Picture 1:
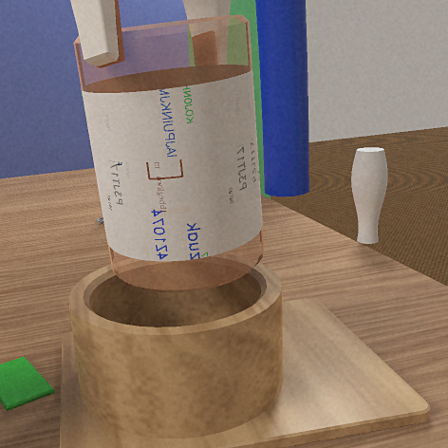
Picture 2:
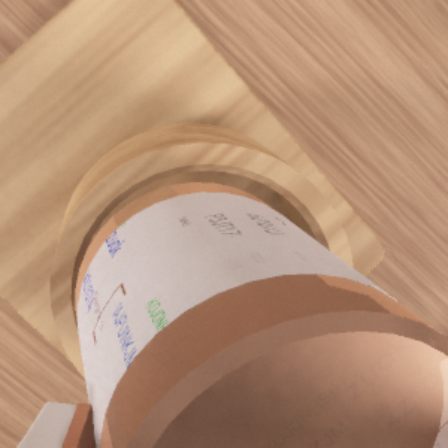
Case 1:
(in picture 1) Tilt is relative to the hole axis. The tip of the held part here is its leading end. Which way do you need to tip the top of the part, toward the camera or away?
away
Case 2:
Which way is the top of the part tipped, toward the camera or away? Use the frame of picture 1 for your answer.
toward
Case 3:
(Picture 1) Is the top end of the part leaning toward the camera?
Yes
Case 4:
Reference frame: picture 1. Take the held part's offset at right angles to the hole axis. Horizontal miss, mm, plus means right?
5.5 mm
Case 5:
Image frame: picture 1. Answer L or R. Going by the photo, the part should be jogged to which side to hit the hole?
L
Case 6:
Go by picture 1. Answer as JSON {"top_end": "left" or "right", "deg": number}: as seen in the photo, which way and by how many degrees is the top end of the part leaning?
{"top_end": "left", "deg": 3}
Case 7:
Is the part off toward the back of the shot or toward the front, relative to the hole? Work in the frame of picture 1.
Toward the back
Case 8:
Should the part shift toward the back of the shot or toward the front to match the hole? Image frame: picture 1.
Toward the front
